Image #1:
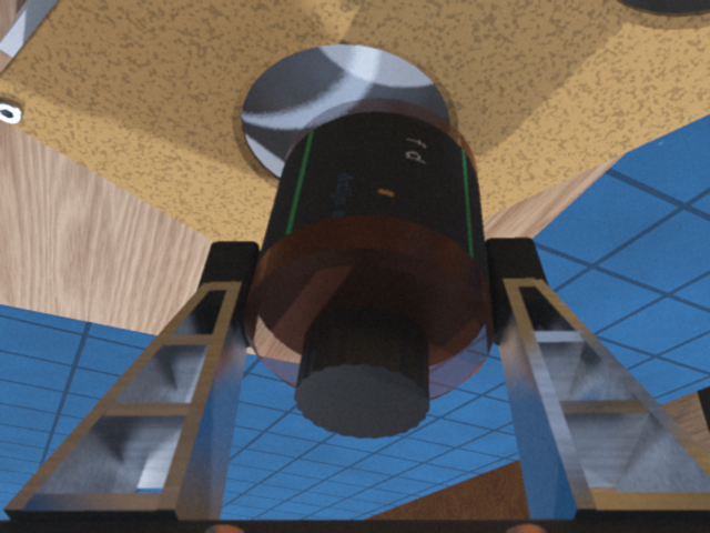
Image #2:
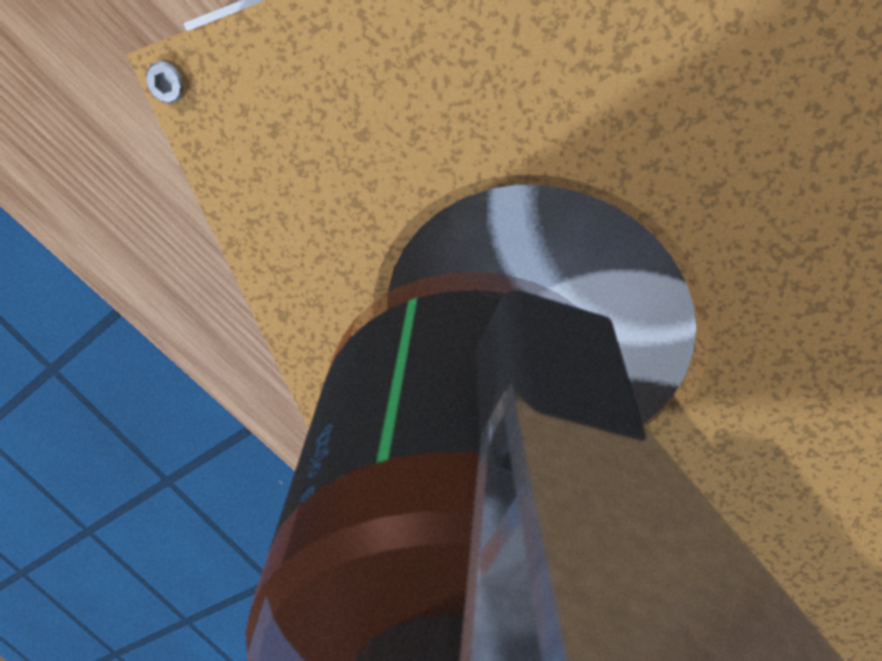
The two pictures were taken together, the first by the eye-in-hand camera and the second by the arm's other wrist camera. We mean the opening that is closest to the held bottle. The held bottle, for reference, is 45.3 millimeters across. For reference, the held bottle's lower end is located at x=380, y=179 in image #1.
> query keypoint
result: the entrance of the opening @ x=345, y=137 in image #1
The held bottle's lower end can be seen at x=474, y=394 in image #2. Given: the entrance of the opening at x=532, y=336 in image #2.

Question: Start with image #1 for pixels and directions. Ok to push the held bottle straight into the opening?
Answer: Not yet. Tilt the held bottle's tail end 3° to the right and 10° away from the viewer, pivoting on its leading end. Move the held bottle 8.6 mm to the left and 4.3 mm toward the viewer. Then push it straight in.
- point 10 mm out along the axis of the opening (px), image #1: x=343, y=168
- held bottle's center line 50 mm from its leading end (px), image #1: x=366, y=349
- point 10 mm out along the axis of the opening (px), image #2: x=522, y=370
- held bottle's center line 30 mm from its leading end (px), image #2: x=467, y=540
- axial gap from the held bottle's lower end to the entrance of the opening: 9.2 mm
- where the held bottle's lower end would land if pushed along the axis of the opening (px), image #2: x=485, y=363
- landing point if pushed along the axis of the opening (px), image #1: x=380, y=151

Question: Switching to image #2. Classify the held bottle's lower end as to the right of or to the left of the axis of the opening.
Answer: left

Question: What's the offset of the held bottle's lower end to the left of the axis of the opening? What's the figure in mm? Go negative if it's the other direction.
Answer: 5.8
